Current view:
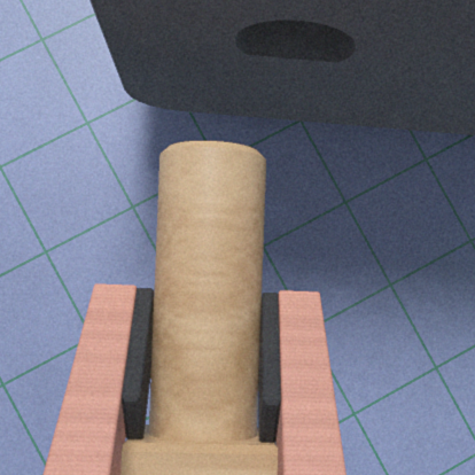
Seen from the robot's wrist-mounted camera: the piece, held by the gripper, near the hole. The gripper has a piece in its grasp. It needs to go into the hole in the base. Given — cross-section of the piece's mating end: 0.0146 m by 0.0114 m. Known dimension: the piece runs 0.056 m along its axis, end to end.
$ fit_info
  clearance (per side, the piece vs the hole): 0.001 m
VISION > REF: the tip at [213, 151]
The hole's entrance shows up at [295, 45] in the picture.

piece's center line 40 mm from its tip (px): [202, 445]
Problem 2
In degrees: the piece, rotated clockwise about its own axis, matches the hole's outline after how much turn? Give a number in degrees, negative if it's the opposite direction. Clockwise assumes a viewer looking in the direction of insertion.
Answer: 0
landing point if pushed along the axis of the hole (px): [220, 45]
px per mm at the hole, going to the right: 7.3
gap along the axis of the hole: 15.0 mm
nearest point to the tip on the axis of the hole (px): [288, 153]
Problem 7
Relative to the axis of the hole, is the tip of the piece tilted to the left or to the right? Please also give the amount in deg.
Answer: left, 2°
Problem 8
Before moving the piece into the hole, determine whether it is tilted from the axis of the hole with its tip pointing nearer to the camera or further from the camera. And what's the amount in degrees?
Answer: nearer, 1°
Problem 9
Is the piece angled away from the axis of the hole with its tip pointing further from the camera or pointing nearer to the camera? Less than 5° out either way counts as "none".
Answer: none
